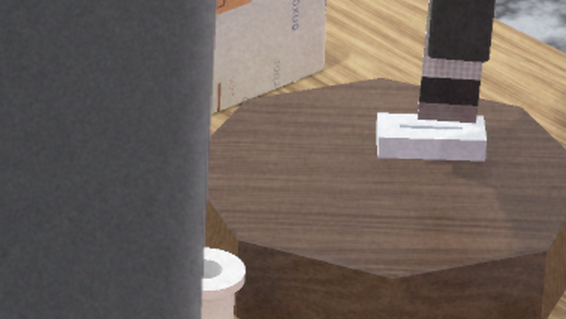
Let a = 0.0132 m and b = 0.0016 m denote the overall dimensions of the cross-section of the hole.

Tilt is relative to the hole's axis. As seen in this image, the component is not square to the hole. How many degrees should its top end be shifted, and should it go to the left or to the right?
2 degrees, to the left
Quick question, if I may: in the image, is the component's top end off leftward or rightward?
It is off 2° rightward.
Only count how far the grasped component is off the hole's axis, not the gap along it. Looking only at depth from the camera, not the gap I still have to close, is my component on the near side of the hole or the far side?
It's on the near side.
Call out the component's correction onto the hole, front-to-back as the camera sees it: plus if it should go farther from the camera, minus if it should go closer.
+8 mm
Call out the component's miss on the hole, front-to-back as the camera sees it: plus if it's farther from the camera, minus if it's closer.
-8 mm
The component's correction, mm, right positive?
-3 mm
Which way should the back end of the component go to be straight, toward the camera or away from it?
Toward the camera, by 3°.
